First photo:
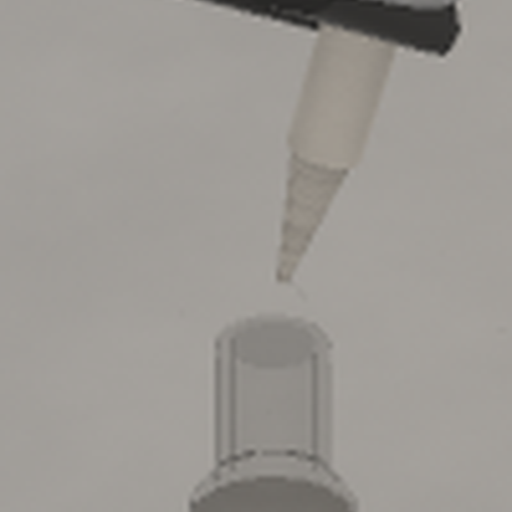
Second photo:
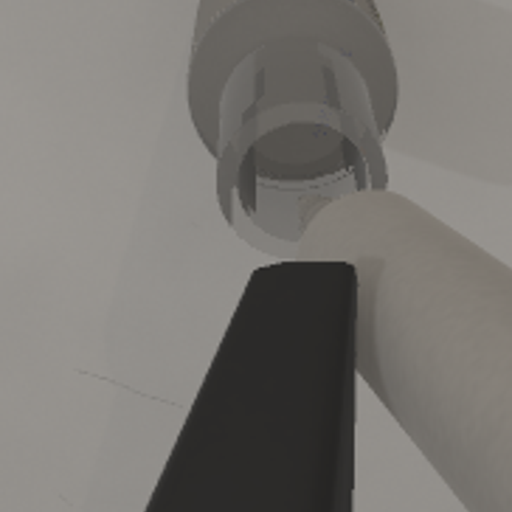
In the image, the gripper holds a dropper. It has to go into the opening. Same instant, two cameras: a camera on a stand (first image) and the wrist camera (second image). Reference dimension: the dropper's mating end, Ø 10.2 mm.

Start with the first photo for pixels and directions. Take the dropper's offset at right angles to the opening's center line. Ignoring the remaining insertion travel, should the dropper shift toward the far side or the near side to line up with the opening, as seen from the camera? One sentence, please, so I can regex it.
It should shift toward the near side.

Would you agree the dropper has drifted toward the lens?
No

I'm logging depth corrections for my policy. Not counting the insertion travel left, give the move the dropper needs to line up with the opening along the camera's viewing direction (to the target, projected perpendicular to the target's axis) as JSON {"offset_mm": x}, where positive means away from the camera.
{"offset_mm": -2}

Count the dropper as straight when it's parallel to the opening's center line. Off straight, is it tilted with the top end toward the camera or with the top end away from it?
Top away

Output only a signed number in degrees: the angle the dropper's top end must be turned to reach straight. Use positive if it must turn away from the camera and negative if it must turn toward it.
-2

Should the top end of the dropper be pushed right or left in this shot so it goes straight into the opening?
Left.

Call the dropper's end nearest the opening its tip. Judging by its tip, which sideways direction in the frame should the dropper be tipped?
Right

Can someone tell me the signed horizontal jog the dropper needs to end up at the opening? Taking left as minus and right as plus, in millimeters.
-1 mm

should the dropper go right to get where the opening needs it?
no

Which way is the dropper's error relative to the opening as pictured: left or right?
Right
